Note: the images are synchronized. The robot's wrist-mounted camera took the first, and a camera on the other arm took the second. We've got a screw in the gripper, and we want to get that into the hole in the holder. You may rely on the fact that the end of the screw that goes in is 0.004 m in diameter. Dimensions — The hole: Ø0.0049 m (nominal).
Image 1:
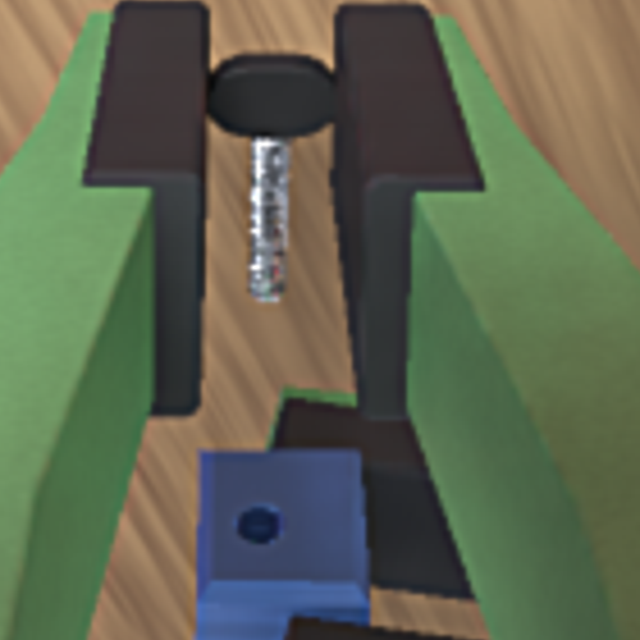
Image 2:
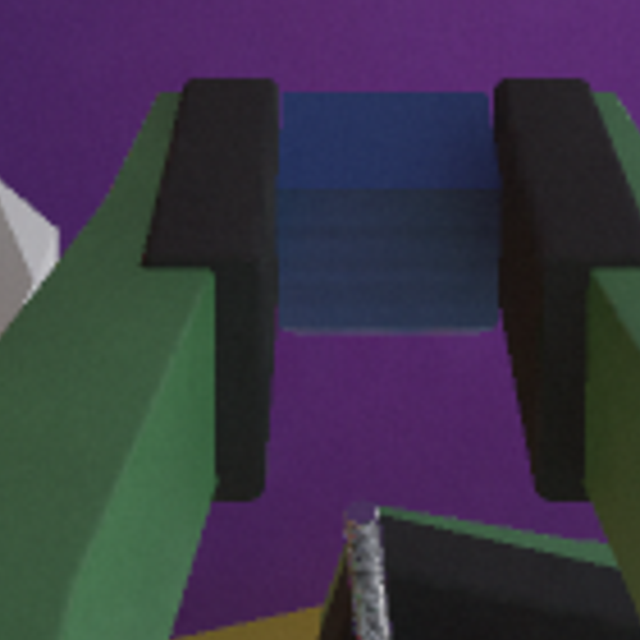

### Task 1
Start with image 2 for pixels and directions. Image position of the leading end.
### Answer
(361, 512)
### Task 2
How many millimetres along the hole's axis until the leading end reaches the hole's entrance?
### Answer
30.1 mm
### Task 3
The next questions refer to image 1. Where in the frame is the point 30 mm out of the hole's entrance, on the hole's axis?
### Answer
(266, 313)
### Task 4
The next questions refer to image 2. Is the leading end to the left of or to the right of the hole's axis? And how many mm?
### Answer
left, 3.5 mm
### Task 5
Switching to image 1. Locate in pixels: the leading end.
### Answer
(266, 288)
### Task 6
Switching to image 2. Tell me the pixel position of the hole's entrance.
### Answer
(397, 272)
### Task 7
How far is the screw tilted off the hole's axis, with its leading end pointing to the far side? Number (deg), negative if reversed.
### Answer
0
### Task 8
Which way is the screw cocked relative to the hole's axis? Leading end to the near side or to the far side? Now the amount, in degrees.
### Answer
0°
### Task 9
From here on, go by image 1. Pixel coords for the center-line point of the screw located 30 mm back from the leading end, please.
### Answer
(272, 66)
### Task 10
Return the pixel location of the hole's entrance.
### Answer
(259, 522)
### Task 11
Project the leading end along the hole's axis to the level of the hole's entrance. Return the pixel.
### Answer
(260, 497)
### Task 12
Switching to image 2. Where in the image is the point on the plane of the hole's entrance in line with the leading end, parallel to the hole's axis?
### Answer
(362, 273)
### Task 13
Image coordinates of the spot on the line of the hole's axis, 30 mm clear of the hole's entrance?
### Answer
(394, 510)
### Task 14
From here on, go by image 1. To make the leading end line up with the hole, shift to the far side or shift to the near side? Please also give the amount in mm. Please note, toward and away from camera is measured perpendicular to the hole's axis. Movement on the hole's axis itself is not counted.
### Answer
near side, 3.5 mm
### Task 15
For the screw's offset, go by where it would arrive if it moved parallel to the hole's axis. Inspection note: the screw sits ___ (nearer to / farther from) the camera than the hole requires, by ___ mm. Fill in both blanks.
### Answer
Farther from, 3.5 mm
